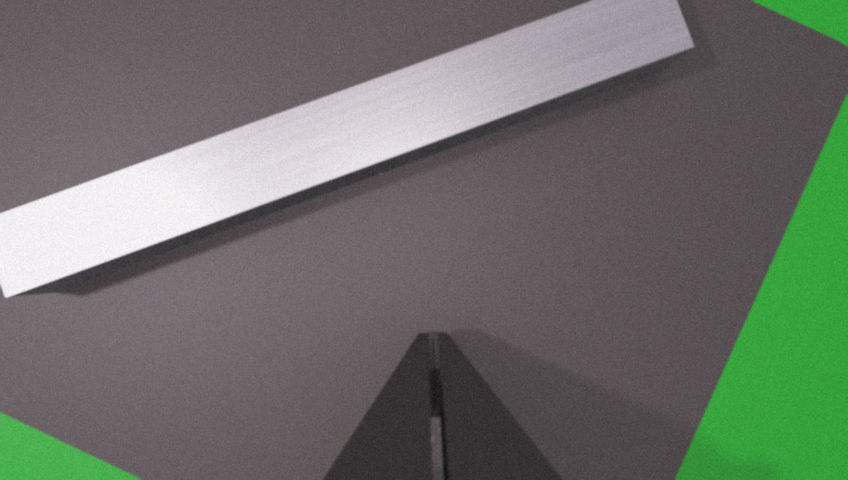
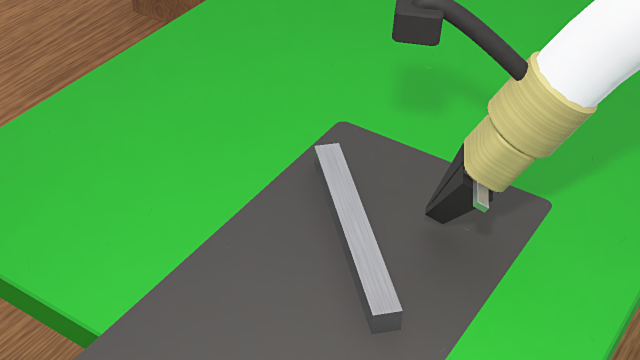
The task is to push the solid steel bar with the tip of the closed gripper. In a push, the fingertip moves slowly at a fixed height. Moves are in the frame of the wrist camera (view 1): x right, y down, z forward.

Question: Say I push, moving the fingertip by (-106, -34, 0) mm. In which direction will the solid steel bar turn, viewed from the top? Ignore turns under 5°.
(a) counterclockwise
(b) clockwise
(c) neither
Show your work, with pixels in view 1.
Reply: The push goes from (432, 355) to (56, 233).
In view 1, it goes mostly left.
The center of mass is at (345, 140).
The push's line passes below the center of mass.
Pushing left, below the center of mass, turns it clockwise.
Answer: b
